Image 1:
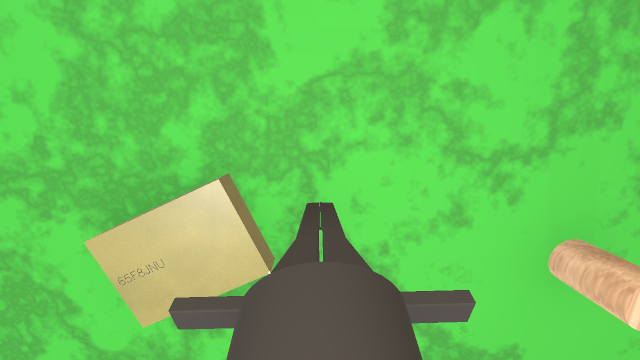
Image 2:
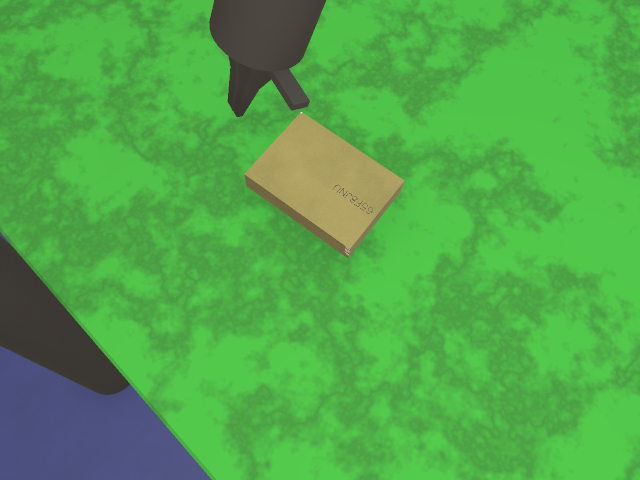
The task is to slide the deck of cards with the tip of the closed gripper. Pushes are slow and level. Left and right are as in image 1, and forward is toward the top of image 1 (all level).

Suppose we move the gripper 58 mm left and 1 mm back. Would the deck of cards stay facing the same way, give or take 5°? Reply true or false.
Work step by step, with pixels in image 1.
The push goes from (319, 205) to (214, 207).
In image 1, it goes mostly left.
The center of mass is at (185, 251).
The push's line passes above the center of mass.
Pushing left, above the center of mass, turns it counterclockwise.
Answer: false

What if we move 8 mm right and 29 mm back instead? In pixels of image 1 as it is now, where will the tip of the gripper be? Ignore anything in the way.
(333, 253)

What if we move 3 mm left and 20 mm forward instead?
(314, 169)

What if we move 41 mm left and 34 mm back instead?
(248, 261)

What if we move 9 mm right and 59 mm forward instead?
(336, 94)
